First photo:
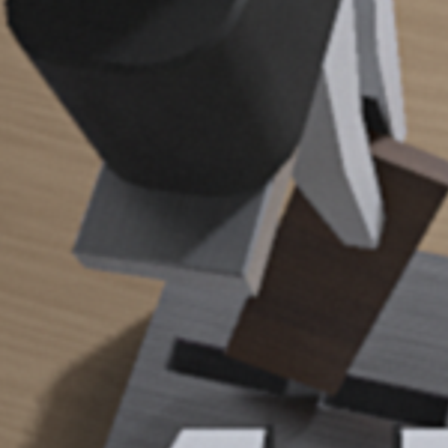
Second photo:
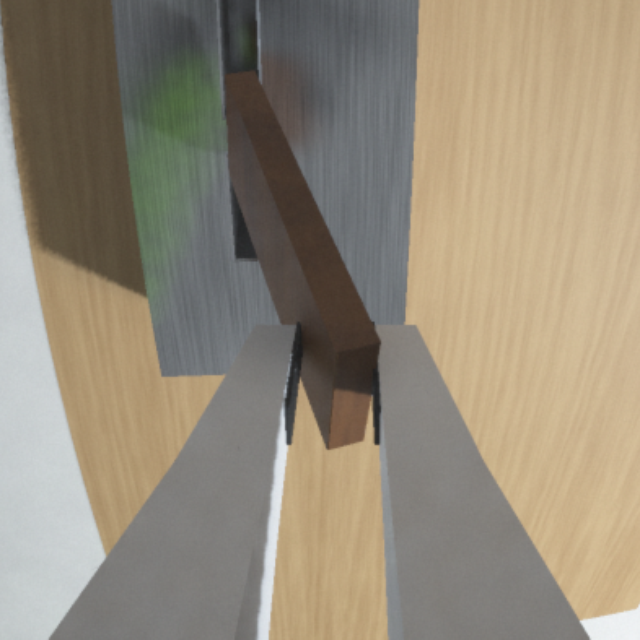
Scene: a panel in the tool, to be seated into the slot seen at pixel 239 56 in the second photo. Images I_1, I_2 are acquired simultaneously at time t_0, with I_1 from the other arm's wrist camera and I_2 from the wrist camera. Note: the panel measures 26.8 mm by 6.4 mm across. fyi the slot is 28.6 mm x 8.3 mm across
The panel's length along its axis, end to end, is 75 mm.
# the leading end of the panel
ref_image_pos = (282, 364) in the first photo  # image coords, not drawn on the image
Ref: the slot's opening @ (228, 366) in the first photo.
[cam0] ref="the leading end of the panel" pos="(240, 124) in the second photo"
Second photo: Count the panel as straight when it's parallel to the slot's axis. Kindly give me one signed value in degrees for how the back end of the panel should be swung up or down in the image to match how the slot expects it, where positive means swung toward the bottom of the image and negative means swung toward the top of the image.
-17°
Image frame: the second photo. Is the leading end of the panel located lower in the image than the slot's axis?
Yes
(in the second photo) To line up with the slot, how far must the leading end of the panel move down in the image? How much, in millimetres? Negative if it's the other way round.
-14
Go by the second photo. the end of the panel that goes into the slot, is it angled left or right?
left
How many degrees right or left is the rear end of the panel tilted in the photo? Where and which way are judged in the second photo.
13° right.
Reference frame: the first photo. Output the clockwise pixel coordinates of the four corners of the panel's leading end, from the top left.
(230, 332), (340, 374), (334, 396), (223, 354)
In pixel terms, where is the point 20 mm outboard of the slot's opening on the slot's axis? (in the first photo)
(218, 328)
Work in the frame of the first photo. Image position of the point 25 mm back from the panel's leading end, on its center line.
(313, 301)
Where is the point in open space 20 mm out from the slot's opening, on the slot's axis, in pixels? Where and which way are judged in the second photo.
(235, 77)
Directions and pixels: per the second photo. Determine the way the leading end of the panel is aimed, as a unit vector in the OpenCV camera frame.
[-0.33, -0.68, 0.66]
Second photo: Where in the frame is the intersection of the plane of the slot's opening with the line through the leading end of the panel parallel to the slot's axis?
(242, 113)
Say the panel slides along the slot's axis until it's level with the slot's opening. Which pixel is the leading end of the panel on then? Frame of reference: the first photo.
(285, 379)
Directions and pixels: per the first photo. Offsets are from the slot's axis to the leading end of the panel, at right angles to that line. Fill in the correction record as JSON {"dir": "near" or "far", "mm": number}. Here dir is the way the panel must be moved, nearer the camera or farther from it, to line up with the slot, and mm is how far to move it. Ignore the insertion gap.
{"dir": "far", "mm": 6}
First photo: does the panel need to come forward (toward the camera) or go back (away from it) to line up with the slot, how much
back, 6 mm
